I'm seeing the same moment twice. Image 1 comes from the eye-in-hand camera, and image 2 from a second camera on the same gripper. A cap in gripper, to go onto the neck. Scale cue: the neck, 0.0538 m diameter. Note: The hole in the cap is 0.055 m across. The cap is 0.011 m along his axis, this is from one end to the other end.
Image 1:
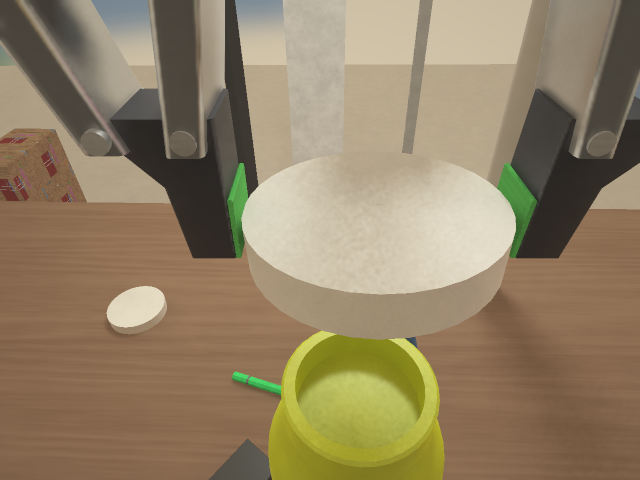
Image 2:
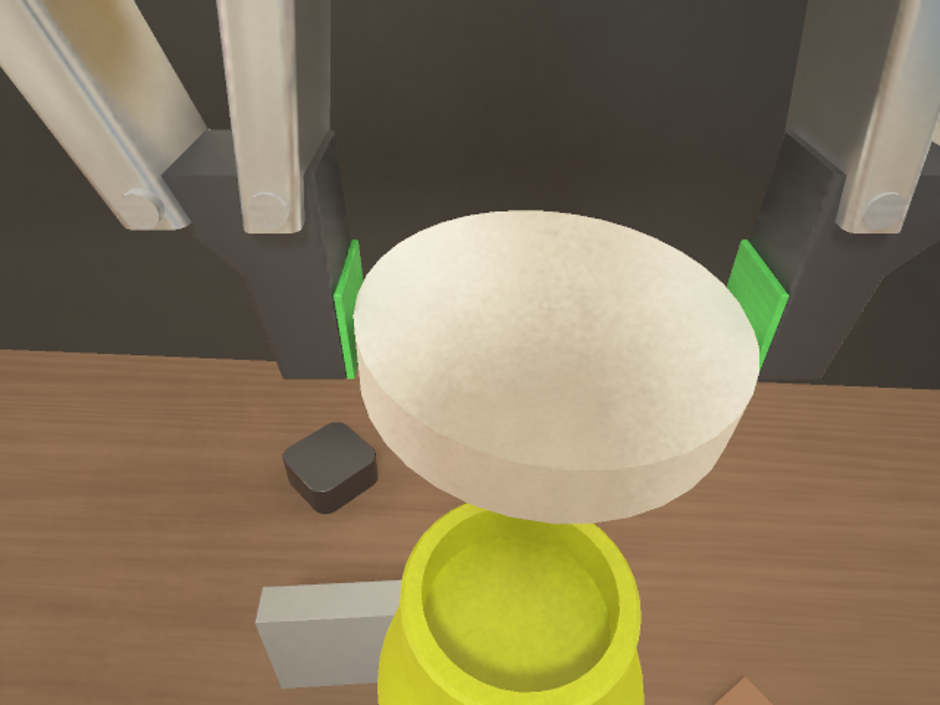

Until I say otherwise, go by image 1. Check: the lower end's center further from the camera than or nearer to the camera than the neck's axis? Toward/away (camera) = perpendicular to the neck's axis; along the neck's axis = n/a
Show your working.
Image 1: lower end at [372, 245], neck at [359, 383]
Image 2: lower end at [543, 364], neck at [519, 588]
Let g be the gap along the axis, d the offset away from image 1's camera, and s the offset to the right in image 1
s ≈ 0.6 mm
In image 1 it looks 31.6 mm out along the axis: 0.54 g + 0.84 d = 31.6
In image 2 it looks 34.3 mm out along the axis: 0.51 g - 0.86 d - 0.03 s = 34.3
Solving: g = 62.7 mm, d = -2.7 mm
Answer: Nearer
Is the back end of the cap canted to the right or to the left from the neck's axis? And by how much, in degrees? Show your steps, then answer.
Lower end at [372, 245]
10 mm back along its center line: [373, 209]
If it were straight, that would be at [375, 211]
The difference has a component of 1.7 px to the left
At about 4.45 px/mm, that's 1.7 / 4.45 = 0.4 mm
Its back end leans asin(0.4 / 10) = 2° that way, so its lower end points to the right
Answer: Left, 2°
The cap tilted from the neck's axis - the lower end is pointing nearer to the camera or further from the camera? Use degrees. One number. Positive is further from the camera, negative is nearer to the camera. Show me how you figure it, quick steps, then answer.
If it were straight, the cap would be seen about 51° from end-on
It's seen about 54° from end-on
Its back end leans 54 - 51 = 3° further from the camera, so its lower end points nearer to the camera
Answer: -3
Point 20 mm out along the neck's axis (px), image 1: [362, 346]
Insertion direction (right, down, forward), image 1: [0.02, 0.78, 0.62]
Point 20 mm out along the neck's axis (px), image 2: [526, 535]
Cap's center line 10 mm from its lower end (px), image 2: [552, 316]
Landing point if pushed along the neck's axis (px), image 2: [518, 576]
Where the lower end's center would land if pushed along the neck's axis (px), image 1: [360, 390]
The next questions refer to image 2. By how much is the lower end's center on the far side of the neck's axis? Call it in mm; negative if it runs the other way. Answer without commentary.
+2.7
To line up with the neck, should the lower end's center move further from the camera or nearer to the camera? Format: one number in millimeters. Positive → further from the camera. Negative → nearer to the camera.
-2.7
